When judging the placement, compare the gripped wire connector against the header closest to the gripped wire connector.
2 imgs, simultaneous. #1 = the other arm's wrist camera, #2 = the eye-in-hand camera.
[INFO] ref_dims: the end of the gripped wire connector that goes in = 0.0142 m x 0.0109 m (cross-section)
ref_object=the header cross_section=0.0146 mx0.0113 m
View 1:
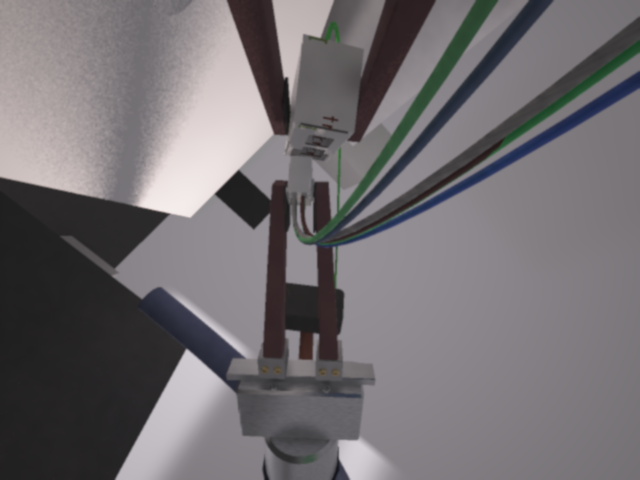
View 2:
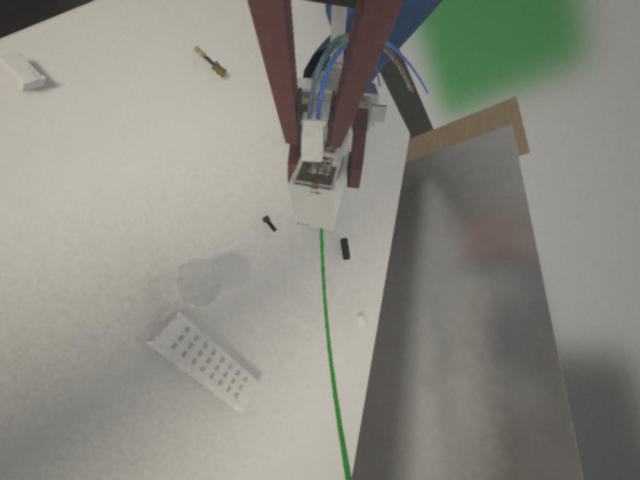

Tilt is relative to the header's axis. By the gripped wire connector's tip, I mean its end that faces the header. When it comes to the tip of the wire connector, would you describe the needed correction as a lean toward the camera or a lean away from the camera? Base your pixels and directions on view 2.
Away

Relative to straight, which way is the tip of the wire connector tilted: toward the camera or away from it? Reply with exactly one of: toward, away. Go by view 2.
toward

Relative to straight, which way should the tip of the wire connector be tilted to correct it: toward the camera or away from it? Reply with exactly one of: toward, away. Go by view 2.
away

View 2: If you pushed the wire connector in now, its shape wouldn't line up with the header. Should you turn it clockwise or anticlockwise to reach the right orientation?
Turn it clockwise.

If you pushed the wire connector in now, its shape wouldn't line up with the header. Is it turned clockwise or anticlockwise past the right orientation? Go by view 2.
It's turned anticlockwise past it.

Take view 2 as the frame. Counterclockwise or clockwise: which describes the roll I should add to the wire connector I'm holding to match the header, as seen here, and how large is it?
Clockwise, 12°.

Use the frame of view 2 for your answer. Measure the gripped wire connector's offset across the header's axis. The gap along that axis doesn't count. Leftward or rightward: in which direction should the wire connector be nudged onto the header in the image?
Rightward

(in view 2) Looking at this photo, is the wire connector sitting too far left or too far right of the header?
It's sitting too far left.

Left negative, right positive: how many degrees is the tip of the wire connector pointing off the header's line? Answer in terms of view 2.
-4°
